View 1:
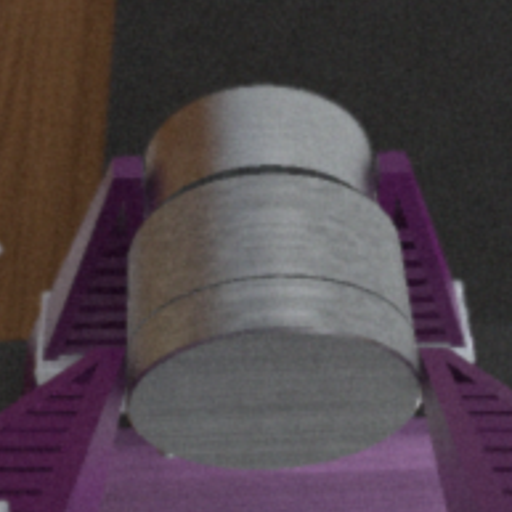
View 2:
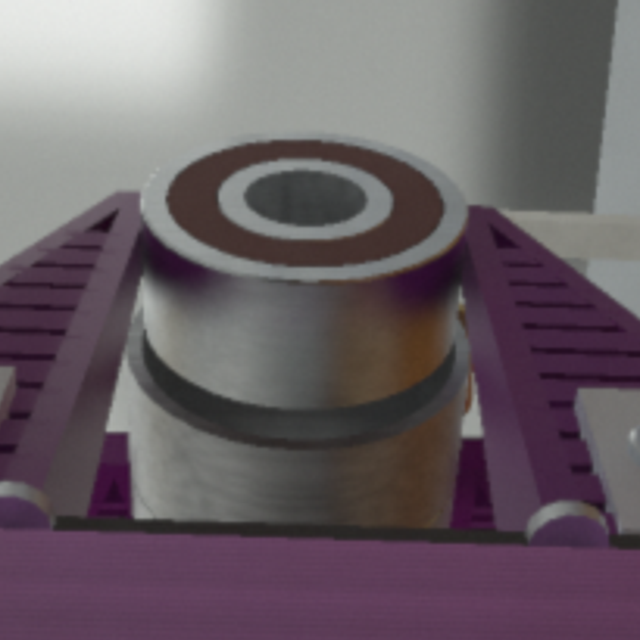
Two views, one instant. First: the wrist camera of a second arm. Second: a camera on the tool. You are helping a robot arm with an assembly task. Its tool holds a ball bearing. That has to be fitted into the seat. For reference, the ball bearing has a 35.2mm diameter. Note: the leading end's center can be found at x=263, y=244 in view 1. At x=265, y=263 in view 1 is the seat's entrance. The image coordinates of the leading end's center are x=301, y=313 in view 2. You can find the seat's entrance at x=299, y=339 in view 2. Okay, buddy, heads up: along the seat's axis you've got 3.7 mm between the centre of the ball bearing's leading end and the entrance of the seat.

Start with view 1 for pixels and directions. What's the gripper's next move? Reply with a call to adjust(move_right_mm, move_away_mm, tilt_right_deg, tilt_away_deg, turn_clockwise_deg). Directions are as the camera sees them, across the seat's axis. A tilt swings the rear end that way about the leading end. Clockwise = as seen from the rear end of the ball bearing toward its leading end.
adjust(0.1, -0.2, 0, 0, 0)
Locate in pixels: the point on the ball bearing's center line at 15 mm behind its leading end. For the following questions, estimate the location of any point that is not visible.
x=258, y=168
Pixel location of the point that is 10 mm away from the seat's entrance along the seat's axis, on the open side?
x=261, y=210
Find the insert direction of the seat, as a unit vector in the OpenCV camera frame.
[0.06, 0.84, -0.55]
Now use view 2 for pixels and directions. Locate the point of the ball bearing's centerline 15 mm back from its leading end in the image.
x=305, y=197
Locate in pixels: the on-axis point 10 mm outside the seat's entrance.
x=302, y=265
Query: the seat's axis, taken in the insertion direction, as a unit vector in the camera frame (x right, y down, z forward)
[-0.05, 0.88, 0.47]
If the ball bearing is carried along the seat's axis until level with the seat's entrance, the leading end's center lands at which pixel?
x=299, y=340
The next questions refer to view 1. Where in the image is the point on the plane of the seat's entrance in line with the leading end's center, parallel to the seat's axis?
x=264, y=264
